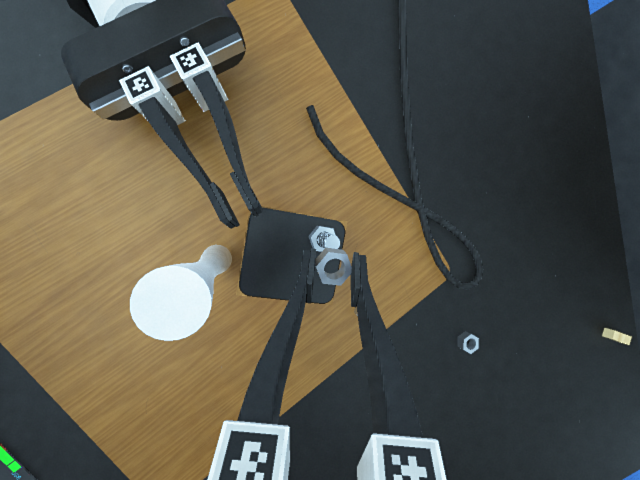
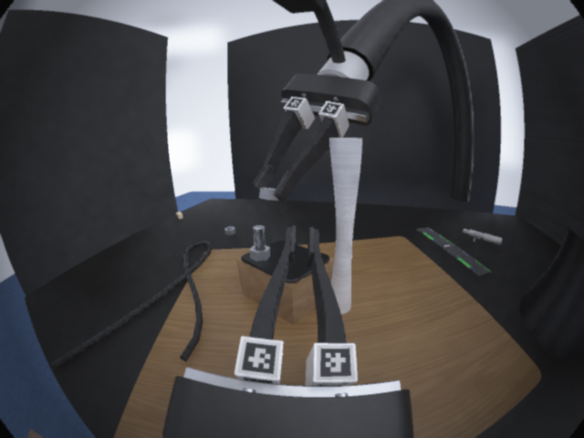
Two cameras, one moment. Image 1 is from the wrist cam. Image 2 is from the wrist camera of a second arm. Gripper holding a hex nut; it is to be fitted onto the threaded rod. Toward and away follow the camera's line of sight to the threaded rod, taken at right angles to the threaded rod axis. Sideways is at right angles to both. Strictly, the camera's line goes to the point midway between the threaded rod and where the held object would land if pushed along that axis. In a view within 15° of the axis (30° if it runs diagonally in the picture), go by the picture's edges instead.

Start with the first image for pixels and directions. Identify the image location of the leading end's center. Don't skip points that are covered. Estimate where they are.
(331, 263)
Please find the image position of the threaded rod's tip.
(332, 243)
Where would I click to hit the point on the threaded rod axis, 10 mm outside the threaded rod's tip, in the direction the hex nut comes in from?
(337, 245)
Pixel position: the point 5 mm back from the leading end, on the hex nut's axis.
(333, 266)
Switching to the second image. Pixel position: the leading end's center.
(269, 198)
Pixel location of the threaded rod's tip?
(258, 226)
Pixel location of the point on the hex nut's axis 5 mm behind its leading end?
(270, 193)
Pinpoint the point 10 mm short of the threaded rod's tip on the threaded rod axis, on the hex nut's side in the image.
(258, 215)
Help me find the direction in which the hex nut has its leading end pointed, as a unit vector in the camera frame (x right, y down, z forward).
[-0.13, 0.97, 0.20]
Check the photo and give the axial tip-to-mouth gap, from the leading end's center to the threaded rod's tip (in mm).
23.9 mm
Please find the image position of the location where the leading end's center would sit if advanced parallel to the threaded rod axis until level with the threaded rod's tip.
(270, 226)
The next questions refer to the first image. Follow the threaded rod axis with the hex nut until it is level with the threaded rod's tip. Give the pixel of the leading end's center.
(320, 256)
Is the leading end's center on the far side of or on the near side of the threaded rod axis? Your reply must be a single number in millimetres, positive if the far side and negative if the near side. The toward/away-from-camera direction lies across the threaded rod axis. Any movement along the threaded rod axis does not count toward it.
-2.5
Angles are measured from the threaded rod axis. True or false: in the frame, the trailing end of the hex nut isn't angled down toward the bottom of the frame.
False
